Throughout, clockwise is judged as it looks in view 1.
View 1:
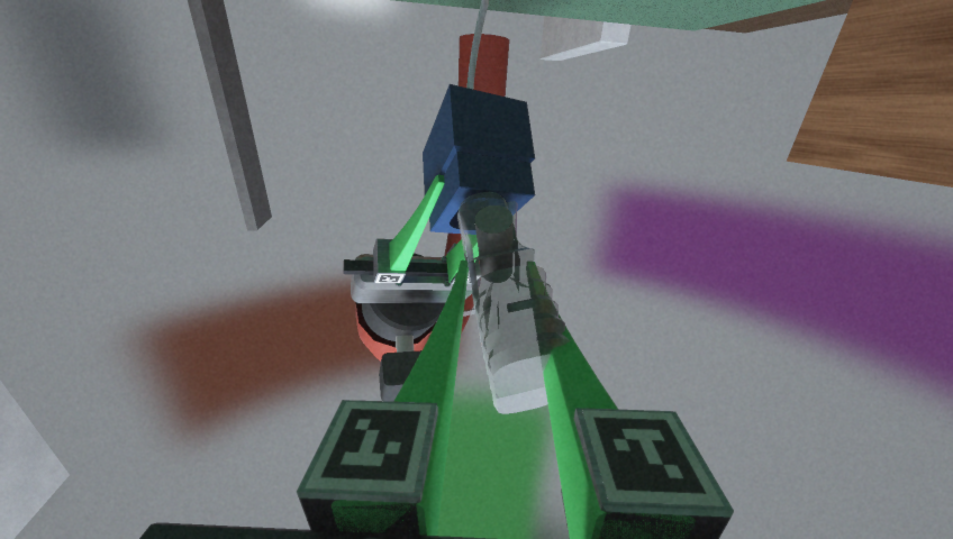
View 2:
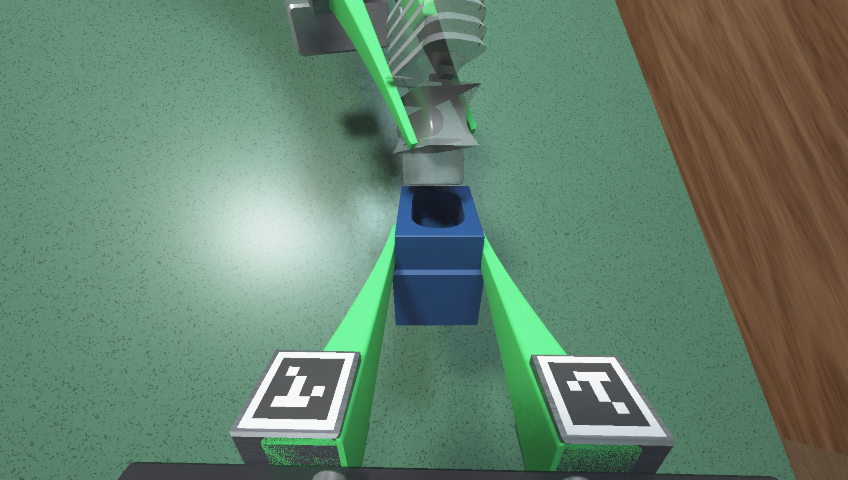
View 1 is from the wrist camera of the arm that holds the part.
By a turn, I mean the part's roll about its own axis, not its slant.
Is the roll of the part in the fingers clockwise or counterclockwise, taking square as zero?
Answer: counterclockwise
